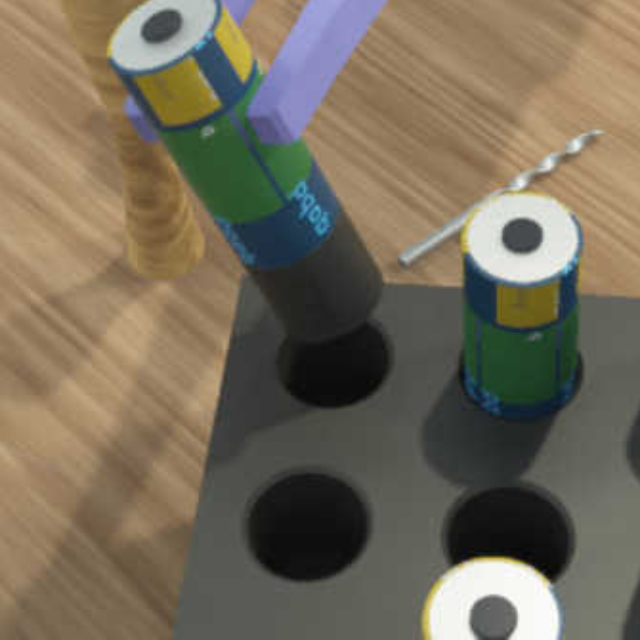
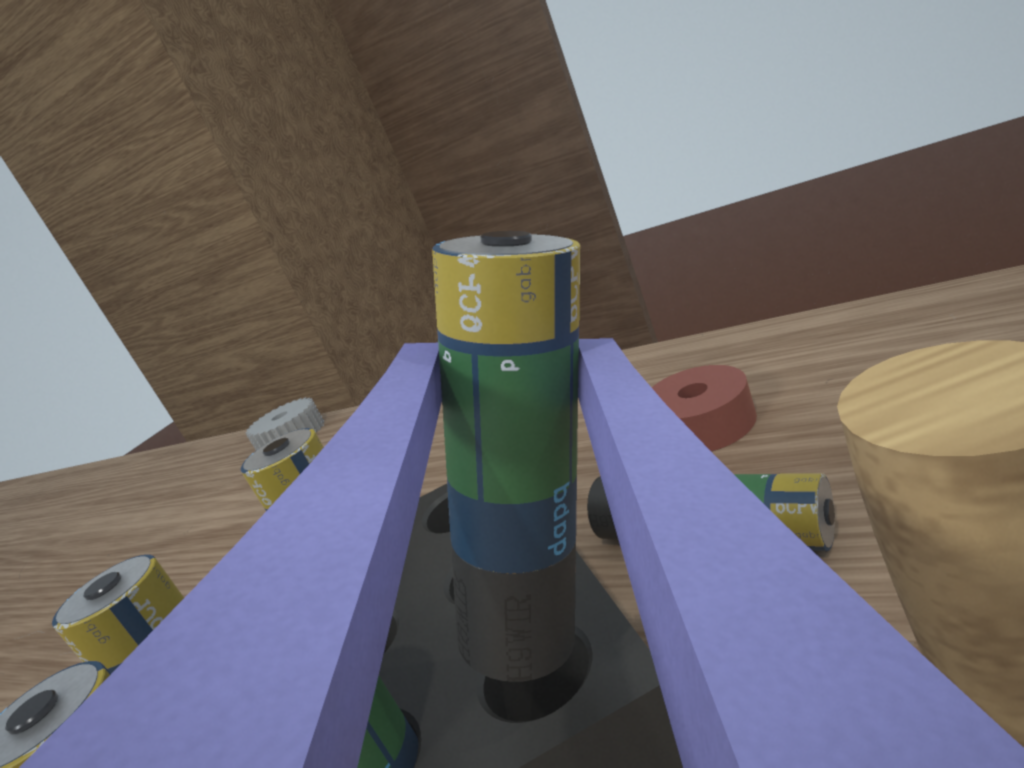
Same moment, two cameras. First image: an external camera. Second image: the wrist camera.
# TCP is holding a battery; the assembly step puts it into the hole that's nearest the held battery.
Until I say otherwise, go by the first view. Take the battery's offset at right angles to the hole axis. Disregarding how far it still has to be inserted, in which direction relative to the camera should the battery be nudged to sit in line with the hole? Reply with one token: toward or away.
toward

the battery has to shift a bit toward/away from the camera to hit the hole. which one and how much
toward, 4 mm

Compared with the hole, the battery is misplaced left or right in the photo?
Right

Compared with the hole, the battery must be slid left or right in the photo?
Left

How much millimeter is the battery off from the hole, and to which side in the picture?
1 mm to the right

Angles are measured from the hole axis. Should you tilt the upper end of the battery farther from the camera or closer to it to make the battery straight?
closer

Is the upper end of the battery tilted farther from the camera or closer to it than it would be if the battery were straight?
farther

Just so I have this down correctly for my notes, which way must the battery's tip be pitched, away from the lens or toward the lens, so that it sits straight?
Away

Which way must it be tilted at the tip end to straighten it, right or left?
left

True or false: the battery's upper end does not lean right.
true

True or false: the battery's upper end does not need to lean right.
false
